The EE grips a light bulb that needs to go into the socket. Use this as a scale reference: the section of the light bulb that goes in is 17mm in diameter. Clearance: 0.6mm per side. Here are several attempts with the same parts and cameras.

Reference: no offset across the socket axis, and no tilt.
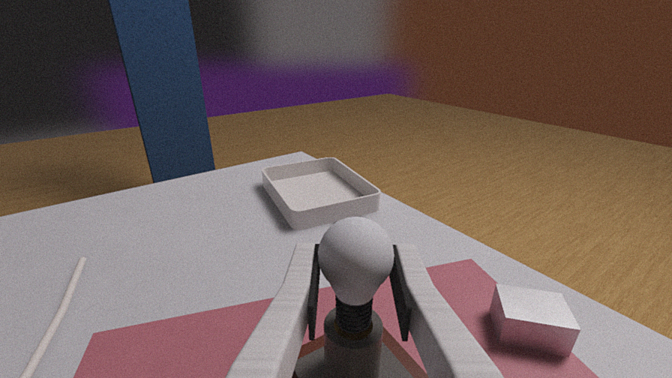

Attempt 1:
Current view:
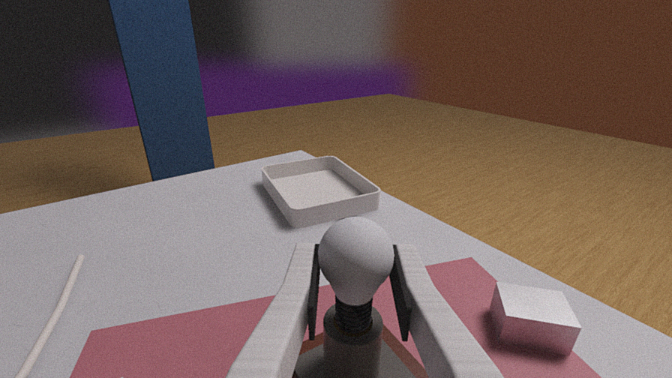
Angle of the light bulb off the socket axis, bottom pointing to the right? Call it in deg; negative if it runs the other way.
0
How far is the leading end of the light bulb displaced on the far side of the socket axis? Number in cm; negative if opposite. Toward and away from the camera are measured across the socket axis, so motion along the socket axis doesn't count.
0.0
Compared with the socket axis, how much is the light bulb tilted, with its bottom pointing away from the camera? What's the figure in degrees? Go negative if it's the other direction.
0
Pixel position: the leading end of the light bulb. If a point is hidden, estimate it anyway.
(353, 319)
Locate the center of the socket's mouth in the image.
(353, 320)
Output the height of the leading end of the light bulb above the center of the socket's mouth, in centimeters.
0.0

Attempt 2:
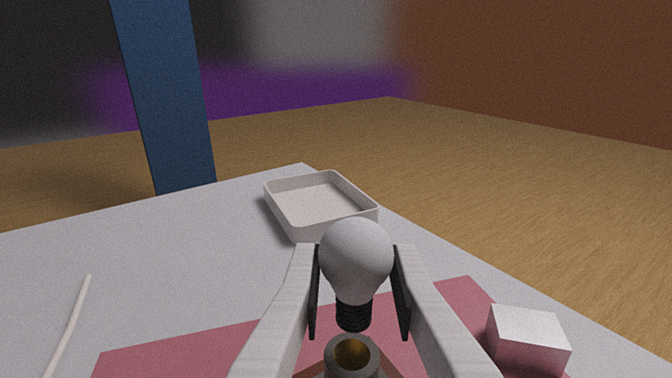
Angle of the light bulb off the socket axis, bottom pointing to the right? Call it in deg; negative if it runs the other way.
0
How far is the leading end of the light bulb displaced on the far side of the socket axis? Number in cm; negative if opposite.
0.0
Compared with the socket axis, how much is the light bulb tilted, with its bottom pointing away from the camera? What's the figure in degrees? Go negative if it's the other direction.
0
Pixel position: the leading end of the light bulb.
(353, 319)
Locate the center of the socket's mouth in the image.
(351, 353)
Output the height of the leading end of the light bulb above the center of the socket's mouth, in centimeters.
2.2

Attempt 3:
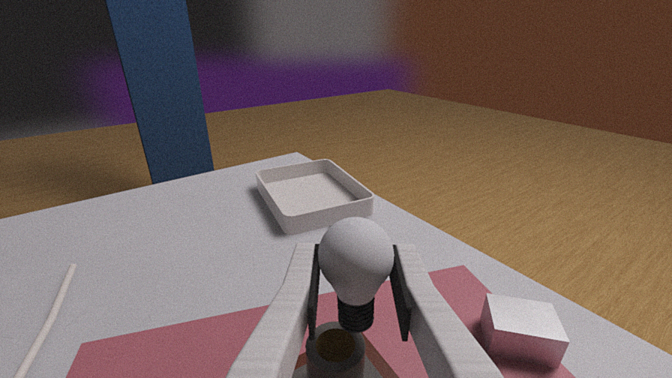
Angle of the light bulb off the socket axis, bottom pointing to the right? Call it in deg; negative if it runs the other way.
2
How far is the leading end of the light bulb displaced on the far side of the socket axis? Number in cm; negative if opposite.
0.6
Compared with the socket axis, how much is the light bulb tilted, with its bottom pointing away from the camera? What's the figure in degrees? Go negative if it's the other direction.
0
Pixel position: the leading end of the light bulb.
(355, 319)
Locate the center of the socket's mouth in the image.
(335, 344)
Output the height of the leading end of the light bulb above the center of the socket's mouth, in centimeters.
1.0

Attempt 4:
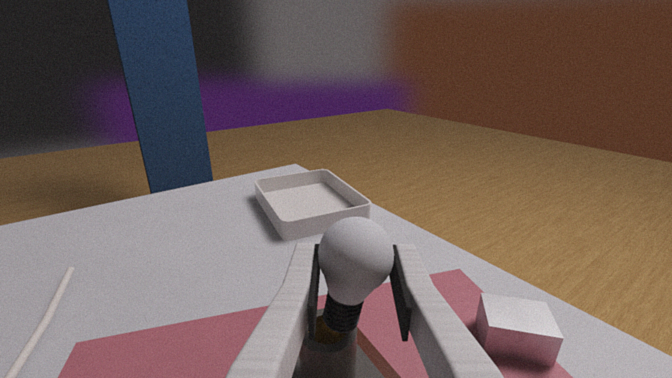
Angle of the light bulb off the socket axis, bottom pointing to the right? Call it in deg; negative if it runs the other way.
-10
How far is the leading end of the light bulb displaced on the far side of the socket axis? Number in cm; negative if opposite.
0.0
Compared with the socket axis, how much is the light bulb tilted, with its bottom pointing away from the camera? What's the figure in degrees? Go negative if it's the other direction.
2
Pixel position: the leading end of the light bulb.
(340, 319)
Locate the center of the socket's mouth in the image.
(327, 328)
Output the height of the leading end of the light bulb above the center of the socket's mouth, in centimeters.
0.6

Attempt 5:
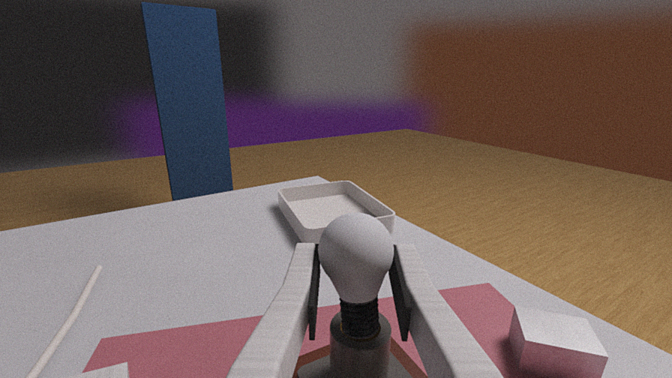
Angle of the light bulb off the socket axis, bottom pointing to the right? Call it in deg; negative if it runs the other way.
5
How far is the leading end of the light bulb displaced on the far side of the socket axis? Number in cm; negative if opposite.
-0.3
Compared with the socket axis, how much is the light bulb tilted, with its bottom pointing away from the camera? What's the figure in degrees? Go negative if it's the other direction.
-7
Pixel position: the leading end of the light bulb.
(360, 327)
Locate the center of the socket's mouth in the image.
(360, 326)
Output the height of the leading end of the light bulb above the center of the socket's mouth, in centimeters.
0.2

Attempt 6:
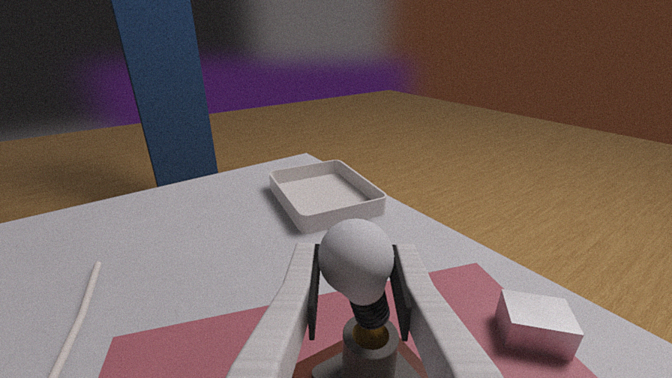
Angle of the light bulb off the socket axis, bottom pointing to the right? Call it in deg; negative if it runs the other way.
14
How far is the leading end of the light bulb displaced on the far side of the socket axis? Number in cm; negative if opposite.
-0.2
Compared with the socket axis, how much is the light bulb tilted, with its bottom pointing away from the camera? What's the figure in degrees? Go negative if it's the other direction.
6
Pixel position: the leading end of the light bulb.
(372, 315)
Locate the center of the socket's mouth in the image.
(370, 333)
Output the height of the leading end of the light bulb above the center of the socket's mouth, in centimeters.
1.5

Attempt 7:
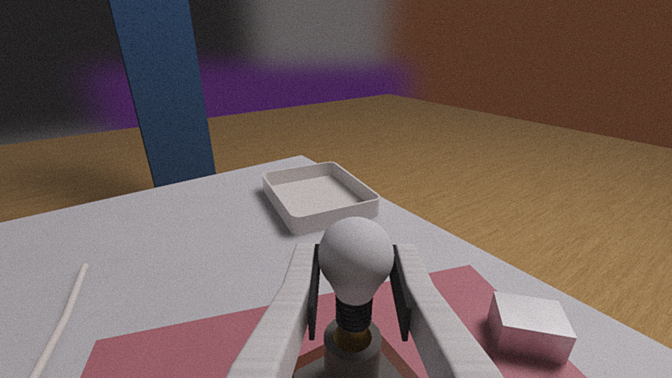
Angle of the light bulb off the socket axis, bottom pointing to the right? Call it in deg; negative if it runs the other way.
0
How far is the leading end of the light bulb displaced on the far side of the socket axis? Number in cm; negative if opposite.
0.0
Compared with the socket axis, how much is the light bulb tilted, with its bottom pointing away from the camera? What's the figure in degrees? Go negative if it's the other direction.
0
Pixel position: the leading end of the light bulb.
(353, 319)
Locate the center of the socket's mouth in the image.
(352, 336)
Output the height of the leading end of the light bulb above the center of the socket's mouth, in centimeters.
1.0
